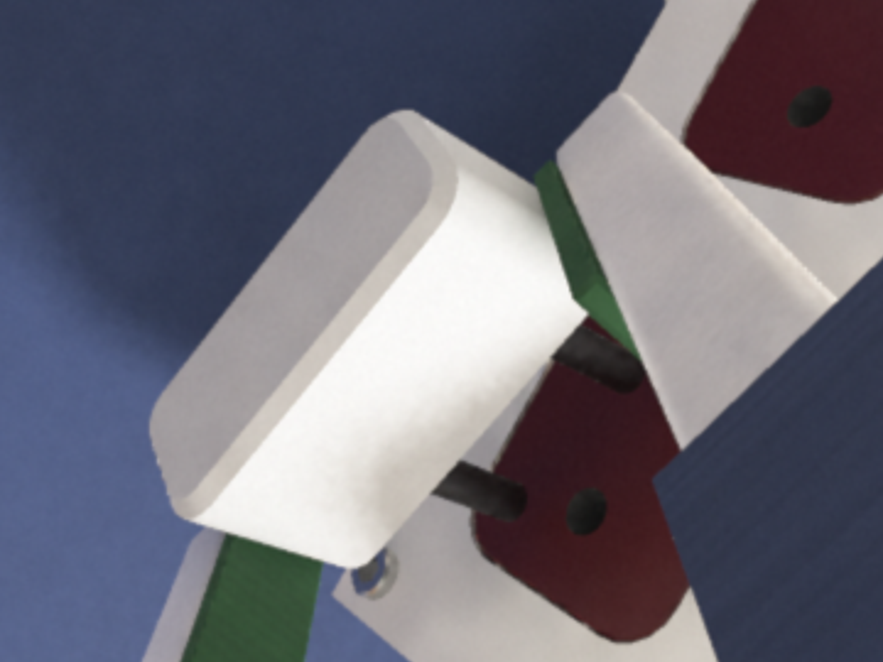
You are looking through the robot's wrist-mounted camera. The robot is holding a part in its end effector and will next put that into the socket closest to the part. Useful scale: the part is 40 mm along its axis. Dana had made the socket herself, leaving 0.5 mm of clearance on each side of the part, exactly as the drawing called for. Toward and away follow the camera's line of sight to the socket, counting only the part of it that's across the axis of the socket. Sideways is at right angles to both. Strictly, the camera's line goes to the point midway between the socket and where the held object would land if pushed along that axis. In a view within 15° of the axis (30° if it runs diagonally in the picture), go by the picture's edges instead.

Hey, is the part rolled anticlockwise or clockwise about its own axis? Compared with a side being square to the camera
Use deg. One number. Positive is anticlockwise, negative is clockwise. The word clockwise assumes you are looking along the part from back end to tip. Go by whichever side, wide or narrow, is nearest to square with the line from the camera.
-24
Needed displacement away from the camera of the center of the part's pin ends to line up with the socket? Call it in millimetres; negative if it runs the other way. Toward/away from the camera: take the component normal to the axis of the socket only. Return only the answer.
-2.8
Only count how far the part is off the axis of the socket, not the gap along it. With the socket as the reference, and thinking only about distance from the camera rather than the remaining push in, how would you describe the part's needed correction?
Closer to the camera
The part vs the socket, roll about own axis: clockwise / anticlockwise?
clockwise
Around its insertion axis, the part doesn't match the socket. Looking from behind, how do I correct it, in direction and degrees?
Counter-clockwise by 22°
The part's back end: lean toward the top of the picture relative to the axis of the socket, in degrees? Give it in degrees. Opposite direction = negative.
-5
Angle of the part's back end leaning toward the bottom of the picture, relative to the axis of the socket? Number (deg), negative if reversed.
5
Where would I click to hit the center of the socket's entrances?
[629, 432]
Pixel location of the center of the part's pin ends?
[572, 440]
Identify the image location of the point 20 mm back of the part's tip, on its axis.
[441, 382]
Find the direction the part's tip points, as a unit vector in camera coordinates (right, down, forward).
[0.70, 0.35, 0.62]
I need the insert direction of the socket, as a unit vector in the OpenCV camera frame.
[0.66, 0.44, 0.62]
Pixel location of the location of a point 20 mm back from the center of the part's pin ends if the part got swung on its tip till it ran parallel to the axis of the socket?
[450, 365]
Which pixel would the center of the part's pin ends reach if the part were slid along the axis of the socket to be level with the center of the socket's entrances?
[593, 453]
